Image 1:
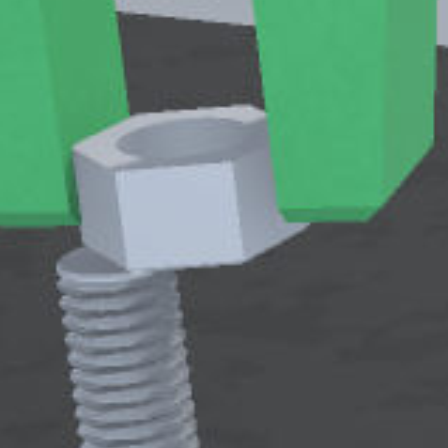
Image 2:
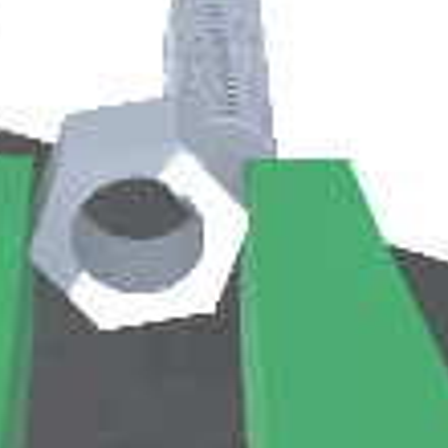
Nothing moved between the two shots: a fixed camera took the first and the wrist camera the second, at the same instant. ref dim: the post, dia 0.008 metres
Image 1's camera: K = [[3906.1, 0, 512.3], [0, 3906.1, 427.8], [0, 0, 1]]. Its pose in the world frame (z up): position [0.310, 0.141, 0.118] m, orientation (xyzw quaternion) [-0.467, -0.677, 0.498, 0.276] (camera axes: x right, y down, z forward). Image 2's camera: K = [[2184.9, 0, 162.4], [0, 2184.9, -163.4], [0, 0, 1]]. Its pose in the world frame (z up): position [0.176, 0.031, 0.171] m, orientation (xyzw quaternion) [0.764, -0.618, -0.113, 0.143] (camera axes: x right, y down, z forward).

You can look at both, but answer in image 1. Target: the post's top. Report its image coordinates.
(114, 256)

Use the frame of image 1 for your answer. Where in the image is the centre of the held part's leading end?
(196, 238)

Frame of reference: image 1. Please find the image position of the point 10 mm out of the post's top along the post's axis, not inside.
(94, 109)

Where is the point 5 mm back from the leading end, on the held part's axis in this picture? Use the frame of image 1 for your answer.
(186, 164)

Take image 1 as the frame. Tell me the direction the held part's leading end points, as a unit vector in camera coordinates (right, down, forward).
[0.09, 0.93, 0.35]

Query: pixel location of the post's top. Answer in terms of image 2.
(221, 170)

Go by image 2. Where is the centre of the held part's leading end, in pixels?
(139, 183)

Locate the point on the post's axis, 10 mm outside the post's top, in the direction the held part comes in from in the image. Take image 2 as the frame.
(226, 249)

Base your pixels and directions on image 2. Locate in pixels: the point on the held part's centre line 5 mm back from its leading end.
(139, 222)

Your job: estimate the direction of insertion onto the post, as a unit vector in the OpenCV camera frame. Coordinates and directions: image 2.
[0.00, -0.36, 0.93]

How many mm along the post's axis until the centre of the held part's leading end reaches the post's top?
1.0 mm

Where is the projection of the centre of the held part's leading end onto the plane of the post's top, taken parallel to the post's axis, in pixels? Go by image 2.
(139, 176)

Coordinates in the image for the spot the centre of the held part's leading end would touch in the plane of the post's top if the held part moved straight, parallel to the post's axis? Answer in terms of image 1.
(198, 253)

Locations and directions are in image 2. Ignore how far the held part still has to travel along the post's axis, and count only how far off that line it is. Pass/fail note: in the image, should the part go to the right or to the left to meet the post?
To the right

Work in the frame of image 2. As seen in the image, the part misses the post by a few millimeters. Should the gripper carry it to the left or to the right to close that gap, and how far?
To the right, 5.6 mm

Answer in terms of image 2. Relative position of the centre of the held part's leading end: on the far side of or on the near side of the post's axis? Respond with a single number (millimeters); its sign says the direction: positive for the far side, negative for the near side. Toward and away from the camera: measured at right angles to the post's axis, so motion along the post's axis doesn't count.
0.3

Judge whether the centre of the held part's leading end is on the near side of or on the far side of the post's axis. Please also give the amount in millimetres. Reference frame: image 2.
far side, 0.3 mm
